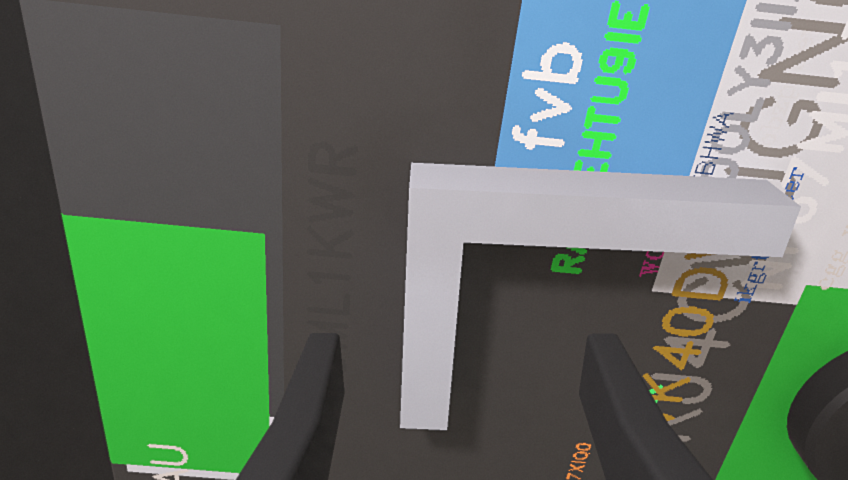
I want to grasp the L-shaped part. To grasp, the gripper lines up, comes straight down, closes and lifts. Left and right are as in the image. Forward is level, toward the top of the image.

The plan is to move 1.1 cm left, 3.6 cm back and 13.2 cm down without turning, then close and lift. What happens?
A finger hits the L-shaped part on the way in.

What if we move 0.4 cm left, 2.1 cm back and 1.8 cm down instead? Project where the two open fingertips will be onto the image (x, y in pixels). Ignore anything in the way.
(339, 386) and (538, 386)

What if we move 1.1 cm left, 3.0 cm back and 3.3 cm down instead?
(325, 371) and (502, 372)
